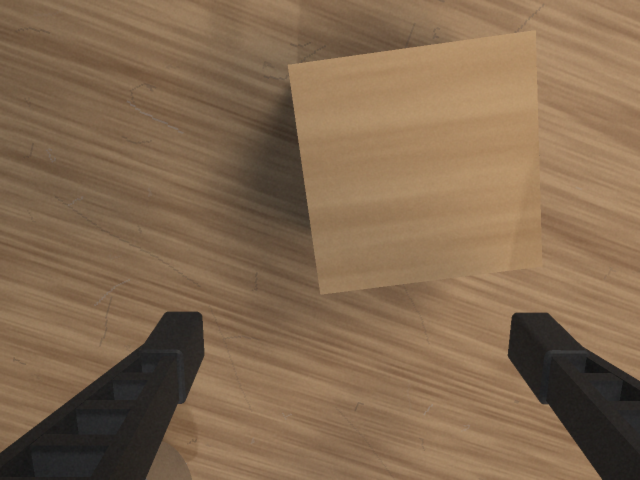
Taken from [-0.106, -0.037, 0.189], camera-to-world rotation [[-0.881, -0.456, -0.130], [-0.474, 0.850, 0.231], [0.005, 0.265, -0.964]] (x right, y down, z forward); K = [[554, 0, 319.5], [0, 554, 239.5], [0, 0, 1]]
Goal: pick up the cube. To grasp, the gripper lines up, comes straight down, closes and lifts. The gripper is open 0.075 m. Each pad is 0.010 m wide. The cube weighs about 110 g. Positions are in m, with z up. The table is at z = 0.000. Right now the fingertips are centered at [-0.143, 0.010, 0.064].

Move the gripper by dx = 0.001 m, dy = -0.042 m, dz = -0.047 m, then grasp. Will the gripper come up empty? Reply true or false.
false
